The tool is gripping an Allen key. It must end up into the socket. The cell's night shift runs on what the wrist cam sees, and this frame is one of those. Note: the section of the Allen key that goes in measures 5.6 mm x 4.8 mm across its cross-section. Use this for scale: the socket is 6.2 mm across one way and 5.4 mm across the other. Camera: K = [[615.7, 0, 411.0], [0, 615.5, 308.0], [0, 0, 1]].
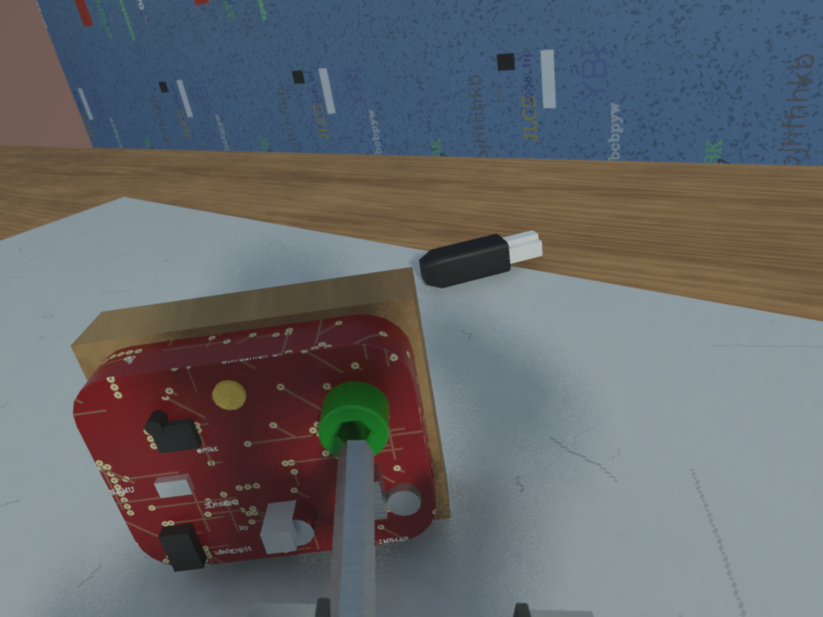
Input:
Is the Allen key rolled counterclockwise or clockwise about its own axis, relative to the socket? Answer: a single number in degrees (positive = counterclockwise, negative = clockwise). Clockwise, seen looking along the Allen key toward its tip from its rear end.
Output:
-12

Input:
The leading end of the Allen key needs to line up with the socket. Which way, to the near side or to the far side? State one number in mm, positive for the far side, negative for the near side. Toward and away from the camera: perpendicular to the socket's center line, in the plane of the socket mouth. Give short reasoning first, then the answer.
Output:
Tip at [356, 450], socket at [353, 435]
Gap along the axis ≈ 10.7 mm
Pushed straight in, it lands at [360, 409]
Its miss has a component of 25.9 px to the near side
Scale that way ≈ 4.5 px/mm
Offset = 25.9 / 4.5 = 5.8 mm
=> 5.8

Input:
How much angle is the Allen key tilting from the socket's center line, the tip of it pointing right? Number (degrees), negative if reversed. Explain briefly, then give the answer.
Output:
Tip at [356, 450]
20 mm back along its center line: [353, 550]
If it were straight, that would be at [346, 553]
The difference has a component of 7.0 px right
At about 7.66 px/mm, that's 7.0 / 7.66 = 0.9 mm
Its rear end leans asin(0.9 / 20) = 3° that way, so its tip points left
=> -3

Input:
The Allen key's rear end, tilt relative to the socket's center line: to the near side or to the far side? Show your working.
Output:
Tip at [356, 450]
20 mm back along its center line: [353, 550]
If it were straight, that would be at [346, 553]
The difference has a component of 3.3 px to the near side
At about 5.35 px/mm, that's 3.3 / 5.35 = 0.6 mm
Its rear end leans asin(0.6 / 20) = 2° that way, so its tip points to the far side
=> Near side

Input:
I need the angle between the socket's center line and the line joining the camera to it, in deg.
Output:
40

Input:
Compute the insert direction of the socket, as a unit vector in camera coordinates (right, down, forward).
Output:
[-0.01, -0.47, 0.88]
